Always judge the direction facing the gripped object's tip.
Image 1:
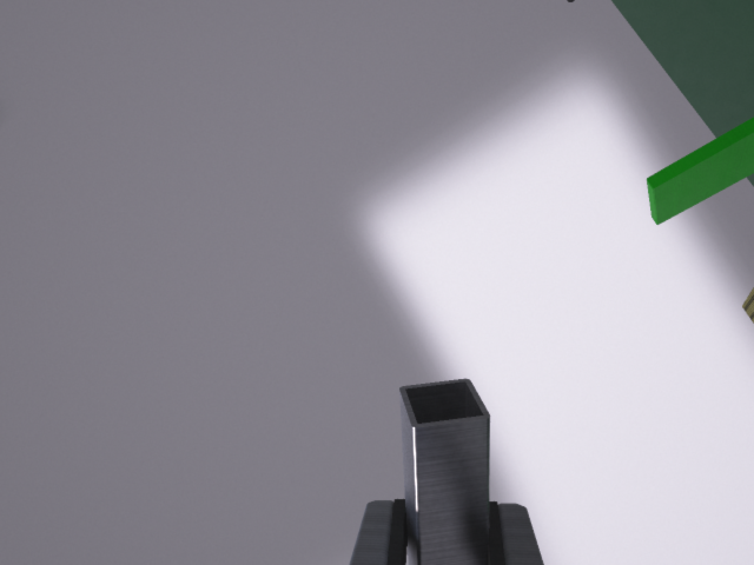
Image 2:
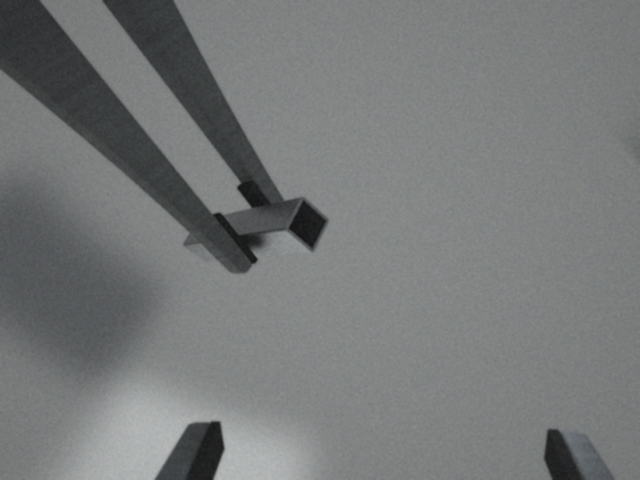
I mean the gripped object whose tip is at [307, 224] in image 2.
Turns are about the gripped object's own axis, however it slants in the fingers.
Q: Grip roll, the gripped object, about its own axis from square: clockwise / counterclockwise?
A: Counterclockwise

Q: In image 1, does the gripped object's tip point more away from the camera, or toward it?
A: Toward
